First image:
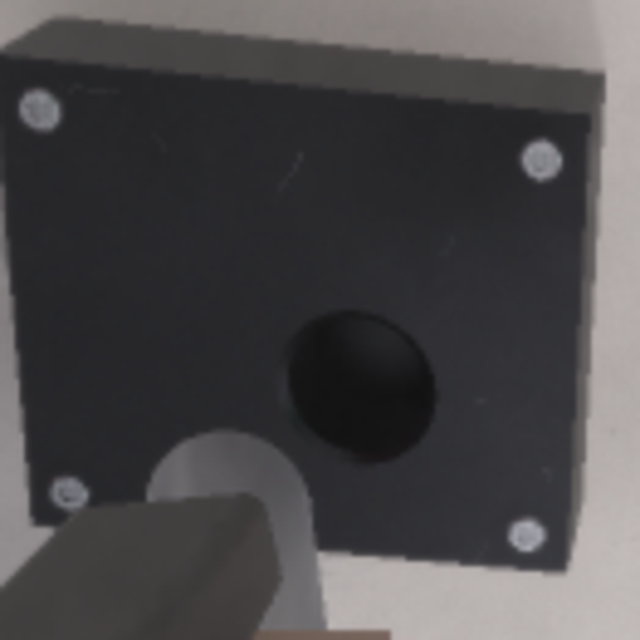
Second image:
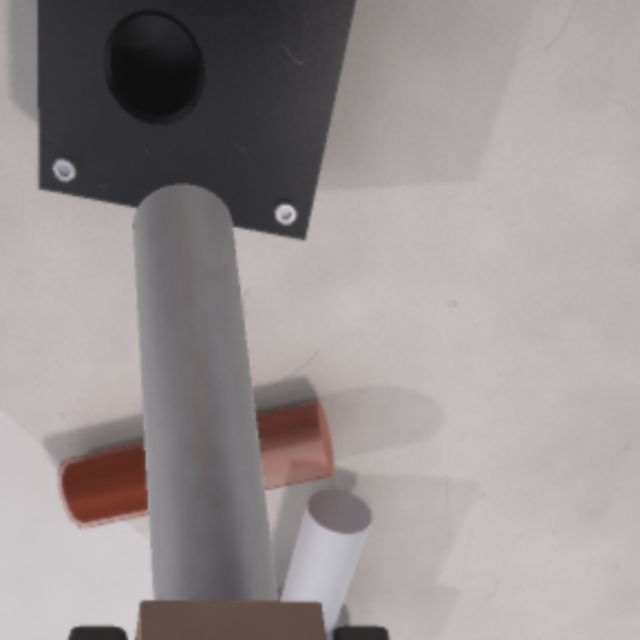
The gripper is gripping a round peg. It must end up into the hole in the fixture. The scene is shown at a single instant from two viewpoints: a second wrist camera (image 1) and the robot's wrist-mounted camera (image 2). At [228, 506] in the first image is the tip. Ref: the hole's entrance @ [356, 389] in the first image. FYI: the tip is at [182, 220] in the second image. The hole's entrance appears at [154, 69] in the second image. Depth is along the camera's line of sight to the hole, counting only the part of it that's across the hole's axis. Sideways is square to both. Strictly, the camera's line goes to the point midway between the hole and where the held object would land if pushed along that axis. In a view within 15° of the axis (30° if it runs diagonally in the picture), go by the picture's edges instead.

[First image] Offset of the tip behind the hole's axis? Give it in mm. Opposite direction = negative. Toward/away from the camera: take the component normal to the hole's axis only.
-8.3
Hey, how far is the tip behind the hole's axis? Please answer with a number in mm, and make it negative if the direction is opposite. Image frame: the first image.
-8.3
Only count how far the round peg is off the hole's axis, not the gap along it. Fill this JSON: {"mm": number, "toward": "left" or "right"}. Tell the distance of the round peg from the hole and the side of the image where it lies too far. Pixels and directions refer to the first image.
{"mm": 5.6, "toward": "left"}
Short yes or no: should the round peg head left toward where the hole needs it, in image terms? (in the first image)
No
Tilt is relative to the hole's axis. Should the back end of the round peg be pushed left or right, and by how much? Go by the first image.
Left, 7.3°
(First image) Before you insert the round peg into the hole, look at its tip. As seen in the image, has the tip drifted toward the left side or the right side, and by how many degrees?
The left side, 7.3 degrees
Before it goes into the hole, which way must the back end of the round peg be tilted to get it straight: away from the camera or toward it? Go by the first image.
The back end must be tilted 14.2° away from the camera.
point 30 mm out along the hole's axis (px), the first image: [309, 478]
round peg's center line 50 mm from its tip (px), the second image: [206, 489]
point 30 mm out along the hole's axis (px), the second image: [138, 130]
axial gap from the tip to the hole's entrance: 62.6 mm
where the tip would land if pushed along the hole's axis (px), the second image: [205, 74]
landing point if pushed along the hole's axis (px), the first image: [347, 310]
